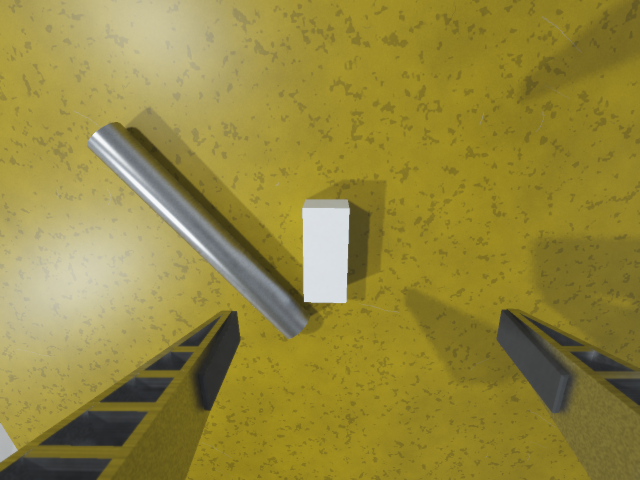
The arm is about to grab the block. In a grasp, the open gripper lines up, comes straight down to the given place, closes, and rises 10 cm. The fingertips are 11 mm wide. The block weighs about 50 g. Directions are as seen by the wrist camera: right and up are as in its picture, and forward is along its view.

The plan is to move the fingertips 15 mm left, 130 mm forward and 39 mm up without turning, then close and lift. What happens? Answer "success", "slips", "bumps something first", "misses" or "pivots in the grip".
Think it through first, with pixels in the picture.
Open fingertips: [262, 224] and [379, 222]
Their height above the table: 7 mm
Way in: clear.
The fingers overlap it by 19 mm from their tips.
Width at the pads: 30 mm
Once gripped, the pads press on it head-on.
Weight: about 50 g
Center of mass: [325, 250], 19 mm horizontally from the middle of where it's gripped
The pads can hold that.
Answer: success

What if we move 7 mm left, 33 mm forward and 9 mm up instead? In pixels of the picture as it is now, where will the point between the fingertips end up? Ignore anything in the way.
[339, 283]

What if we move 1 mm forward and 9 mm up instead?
[366, 296]

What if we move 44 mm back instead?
[398, 382]

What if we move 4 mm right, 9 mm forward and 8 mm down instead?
[373, 339]

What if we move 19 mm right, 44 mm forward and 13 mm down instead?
[394, 328]

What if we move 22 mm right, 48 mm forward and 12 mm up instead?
[398, 274]

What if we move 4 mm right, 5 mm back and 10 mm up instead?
[382, 296]

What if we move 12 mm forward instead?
[361, 316]
